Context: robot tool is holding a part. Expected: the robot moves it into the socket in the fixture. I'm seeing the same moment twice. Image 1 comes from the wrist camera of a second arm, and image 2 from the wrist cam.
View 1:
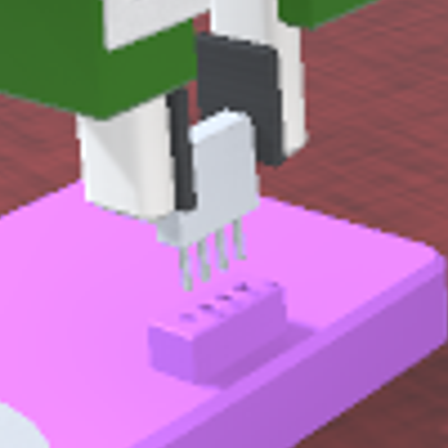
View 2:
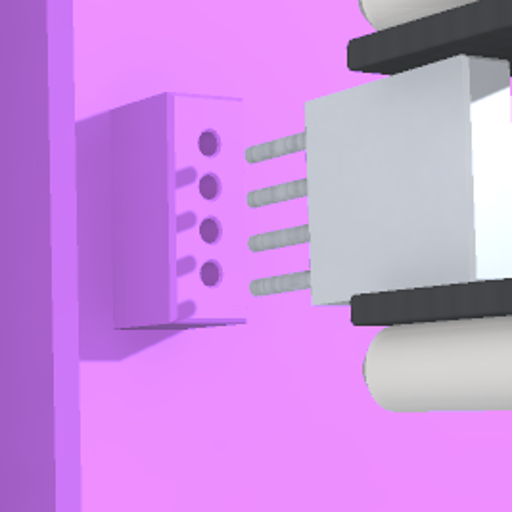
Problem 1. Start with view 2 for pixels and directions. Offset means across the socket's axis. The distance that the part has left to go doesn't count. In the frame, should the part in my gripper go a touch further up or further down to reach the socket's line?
up
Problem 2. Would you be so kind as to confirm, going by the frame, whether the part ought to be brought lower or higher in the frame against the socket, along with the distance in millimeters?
Higher, 1.7 mm
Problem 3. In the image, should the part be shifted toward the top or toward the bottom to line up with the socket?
Toward the top
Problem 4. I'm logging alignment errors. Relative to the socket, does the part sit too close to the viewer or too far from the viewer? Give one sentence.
It sits too far from the viewer.
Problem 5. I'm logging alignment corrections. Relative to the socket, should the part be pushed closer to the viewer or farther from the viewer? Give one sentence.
It should be pushed closer to the viewer.
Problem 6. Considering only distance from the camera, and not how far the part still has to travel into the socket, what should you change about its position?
Move it closer to the camera
